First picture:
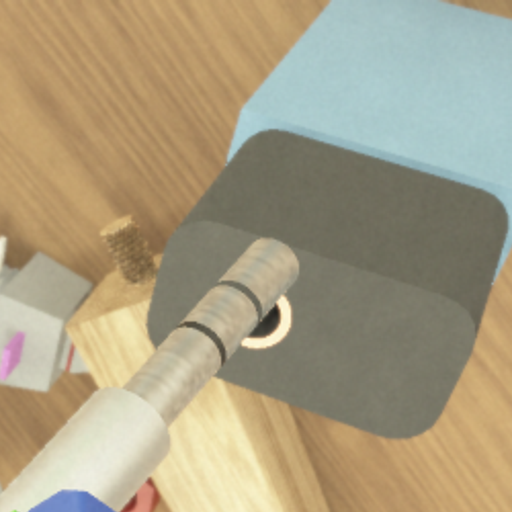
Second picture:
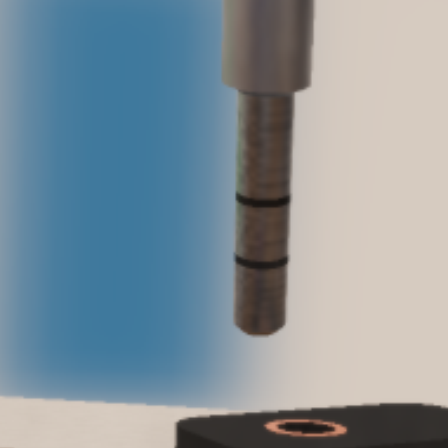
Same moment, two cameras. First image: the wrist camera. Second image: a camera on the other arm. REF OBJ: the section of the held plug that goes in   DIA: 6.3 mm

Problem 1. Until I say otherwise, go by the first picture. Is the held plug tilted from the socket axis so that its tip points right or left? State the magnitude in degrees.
right, 8°
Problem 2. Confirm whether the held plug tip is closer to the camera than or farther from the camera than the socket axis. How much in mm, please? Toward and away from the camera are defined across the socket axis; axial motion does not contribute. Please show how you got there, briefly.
The first picture: tip at [277, 258], socket at [254, 314]
The second picture: tip at [259, 328], socket at [306, 428]
Let g be the gap along the axis, d the offset away from the first picture's camera, and s the offset to the right in the first picture
s ≈ -1.1 mm
In the first picture it looks -6.5 mm out along the axis: 0.49 g + 0.87 d + 0.01 s = -6.5
In the second picture it looks 11.7 mm out along the axis: 0.98 g - 0.17 d + 0.08 s = 11.7
Solving: g = 9.8 mm, d = -13.0 mm
Final answer: closer, 13.0 mm
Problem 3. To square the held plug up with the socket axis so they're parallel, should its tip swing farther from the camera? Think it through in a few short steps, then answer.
If it were straight, the held plug would be seen about 27° from end-on
It's seen about 45° from end-on
Its back end leans 45 - 27 = 18° farther from the camera, so its tip points closer to the camera
Final answer: yes
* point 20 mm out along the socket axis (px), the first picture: [208, 392]
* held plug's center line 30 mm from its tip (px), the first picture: [129, 425]
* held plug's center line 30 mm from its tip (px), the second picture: [266, 81]
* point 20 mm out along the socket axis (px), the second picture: [315, 249]
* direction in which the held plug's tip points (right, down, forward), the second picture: [-0.05, 0.90, 0.43]
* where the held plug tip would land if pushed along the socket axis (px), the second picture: [255, 407]
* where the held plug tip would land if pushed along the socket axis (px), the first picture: [298, 224]
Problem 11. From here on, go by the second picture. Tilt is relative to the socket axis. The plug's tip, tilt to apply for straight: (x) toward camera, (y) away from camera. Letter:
x
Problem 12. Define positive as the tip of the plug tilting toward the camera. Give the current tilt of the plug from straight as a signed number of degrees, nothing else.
-19
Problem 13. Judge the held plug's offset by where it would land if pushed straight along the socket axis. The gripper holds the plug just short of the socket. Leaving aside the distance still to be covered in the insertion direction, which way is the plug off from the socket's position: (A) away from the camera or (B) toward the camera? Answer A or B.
A
